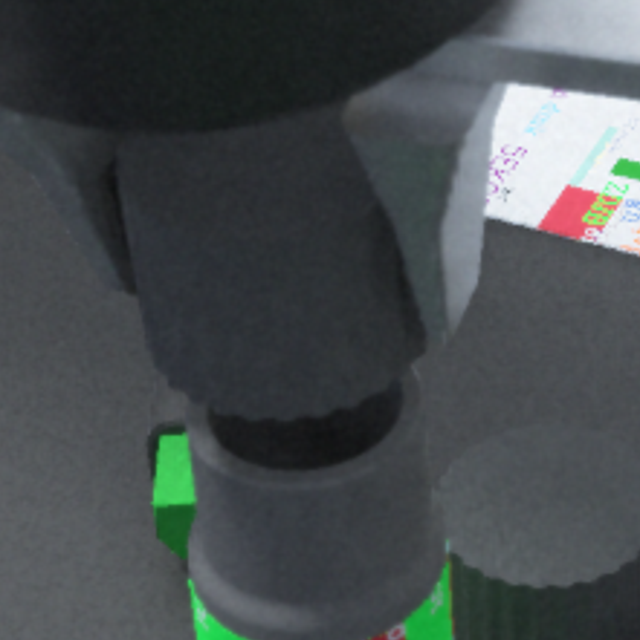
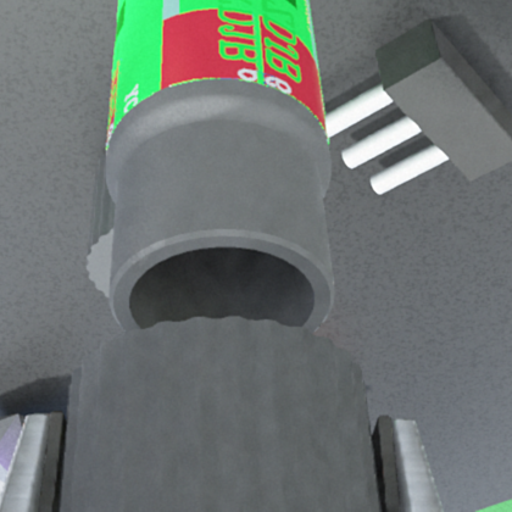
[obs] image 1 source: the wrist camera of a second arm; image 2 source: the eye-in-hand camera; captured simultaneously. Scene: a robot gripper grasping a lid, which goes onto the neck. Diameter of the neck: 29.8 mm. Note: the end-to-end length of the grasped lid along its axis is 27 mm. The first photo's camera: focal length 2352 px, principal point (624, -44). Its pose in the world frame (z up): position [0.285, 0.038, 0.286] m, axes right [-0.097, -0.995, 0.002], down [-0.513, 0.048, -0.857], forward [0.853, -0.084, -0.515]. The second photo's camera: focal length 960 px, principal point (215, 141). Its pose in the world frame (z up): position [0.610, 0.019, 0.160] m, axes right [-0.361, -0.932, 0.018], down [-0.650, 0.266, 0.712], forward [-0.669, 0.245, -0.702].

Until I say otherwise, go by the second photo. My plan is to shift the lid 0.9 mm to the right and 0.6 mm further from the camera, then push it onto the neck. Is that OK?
No. Swing the lid's tail end 3.5 degrees nearer to the camera, pivoting on its leading end. Then make that move, and slide it straight on.
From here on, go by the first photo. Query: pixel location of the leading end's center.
(293, 315)
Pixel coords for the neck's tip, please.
(305, 402)
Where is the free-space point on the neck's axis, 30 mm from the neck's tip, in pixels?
(288, 210)
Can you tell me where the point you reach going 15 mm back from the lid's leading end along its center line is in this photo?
(281, 222)
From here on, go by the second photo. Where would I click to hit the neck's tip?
(221, 304)
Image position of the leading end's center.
(217, 392)
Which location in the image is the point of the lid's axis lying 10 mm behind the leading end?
(218, 473)
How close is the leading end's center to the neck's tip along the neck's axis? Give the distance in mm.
13.3 mm
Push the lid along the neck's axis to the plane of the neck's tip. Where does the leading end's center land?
(215, 302)
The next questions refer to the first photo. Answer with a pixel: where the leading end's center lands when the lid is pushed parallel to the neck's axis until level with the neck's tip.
(301, 398)
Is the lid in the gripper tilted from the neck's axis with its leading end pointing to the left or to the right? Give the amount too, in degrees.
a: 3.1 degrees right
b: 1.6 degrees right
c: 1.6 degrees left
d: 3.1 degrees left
b
